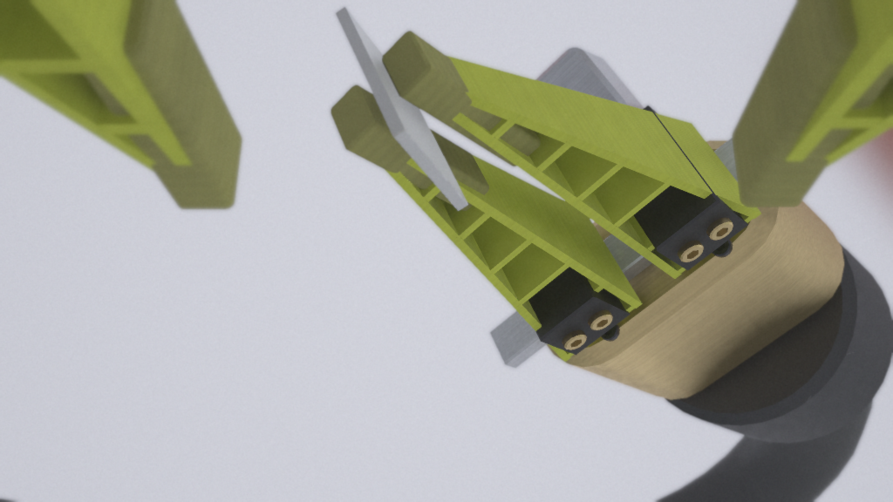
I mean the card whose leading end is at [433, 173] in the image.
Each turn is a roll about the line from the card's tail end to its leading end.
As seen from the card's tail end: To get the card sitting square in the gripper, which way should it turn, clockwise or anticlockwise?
clockwise
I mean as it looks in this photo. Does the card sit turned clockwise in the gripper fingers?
yes
